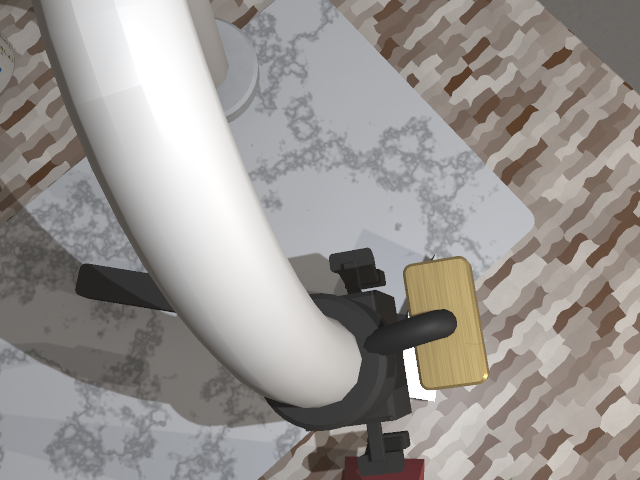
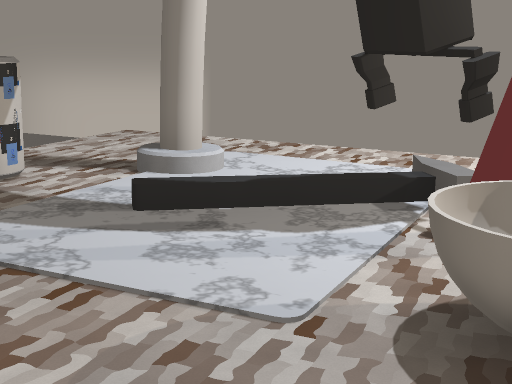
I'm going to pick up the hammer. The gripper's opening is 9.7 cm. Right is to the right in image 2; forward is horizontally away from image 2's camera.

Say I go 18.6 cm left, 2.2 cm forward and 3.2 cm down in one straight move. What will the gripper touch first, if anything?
Nothing
